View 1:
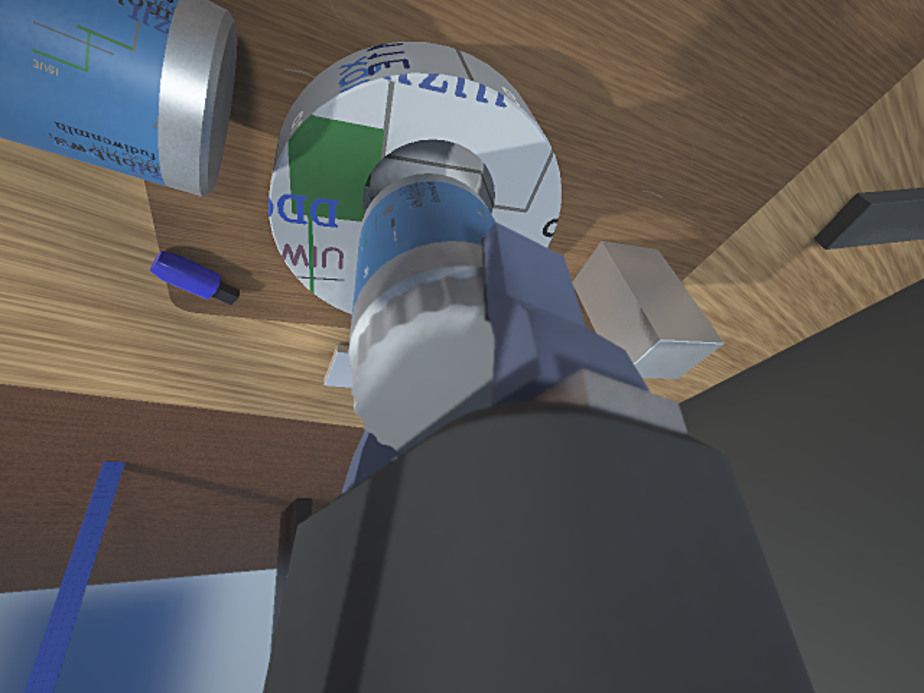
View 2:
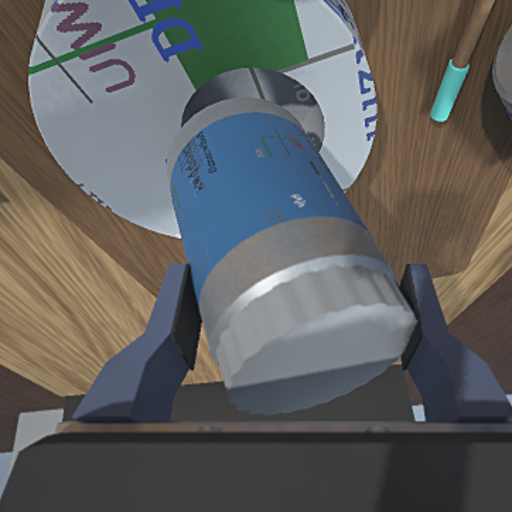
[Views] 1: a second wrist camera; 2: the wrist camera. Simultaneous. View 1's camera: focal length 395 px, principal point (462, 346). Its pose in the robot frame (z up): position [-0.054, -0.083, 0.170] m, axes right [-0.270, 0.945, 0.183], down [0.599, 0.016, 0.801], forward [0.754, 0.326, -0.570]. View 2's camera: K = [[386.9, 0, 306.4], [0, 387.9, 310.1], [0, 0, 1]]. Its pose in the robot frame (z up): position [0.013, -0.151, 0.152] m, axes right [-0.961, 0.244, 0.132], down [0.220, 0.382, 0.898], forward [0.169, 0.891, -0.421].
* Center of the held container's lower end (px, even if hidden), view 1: (428, 242)
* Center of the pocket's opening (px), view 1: (430, 206)
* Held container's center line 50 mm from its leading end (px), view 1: (442, 304)
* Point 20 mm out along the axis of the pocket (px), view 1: (437, 234)
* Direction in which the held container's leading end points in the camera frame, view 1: [-0.16, -0.62, 0.76]
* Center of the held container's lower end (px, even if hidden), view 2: (241, 169)
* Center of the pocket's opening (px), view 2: (255, 138)
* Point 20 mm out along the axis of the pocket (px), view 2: (258, 173)
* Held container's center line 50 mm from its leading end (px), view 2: (279, 258)
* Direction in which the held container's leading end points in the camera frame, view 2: [-0.34, -0.78, 0.53]
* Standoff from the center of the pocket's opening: 17.0 mm
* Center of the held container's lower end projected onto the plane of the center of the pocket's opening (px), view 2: (238, 138)
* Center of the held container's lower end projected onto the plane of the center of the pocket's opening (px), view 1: (423, 217)

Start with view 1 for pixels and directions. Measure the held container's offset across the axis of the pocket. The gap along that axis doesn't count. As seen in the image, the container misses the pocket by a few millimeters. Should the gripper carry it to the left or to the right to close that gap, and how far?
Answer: To the right, 4.3 mm

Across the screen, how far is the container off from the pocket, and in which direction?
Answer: 4.3 mm to the left

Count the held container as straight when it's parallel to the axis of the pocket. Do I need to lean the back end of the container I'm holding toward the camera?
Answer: No.

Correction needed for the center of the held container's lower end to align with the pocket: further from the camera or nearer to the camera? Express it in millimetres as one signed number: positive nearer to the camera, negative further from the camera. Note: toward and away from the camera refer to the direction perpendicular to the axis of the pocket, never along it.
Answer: 5.2

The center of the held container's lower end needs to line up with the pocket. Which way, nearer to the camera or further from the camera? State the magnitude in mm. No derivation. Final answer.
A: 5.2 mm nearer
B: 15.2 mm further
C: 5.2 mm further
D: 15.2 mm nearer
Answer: A
